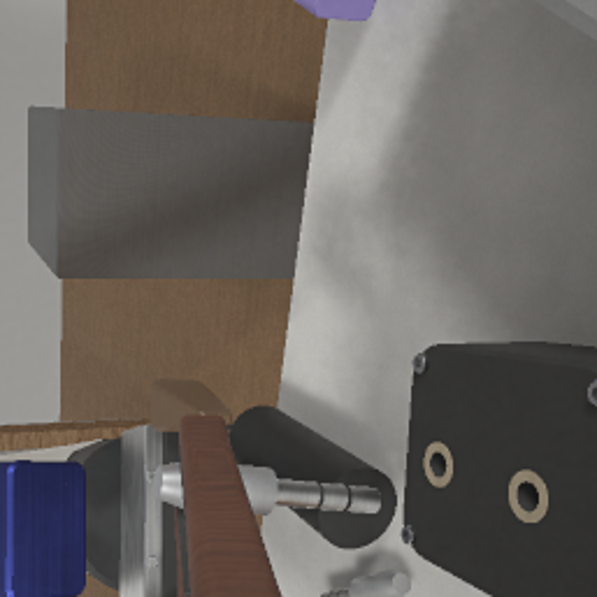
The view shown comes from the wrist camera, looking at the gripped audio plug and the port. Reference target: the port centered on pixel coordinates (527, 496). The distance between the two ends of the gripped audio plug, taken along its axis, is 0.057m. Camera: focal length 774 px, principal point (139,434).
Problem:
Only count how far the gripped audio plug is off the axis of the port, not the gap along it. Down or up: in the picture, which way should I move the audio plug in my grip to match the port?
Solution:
down
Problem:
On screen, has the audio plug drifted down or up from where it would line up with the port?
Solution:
Up
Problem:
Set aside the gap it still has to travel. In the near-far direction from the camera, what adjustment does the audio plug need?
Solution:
Move it nearer the camera.
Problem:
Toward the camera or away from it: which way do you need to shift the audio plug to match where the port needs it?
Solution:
Toward
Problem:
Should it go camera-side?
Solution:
Yes.
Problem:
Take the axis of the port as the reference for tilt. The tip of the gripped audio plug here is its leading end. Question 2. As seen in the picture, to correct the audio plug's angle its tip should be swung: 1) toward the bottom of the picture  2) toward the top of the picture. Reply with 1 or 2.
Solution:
2
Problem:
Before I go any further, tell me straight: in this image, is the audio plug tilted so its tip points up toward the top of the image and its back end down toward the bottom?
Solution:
No
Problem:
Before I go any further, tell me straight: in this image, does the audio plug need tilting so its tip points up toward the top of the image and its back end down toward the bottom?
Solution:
Yes
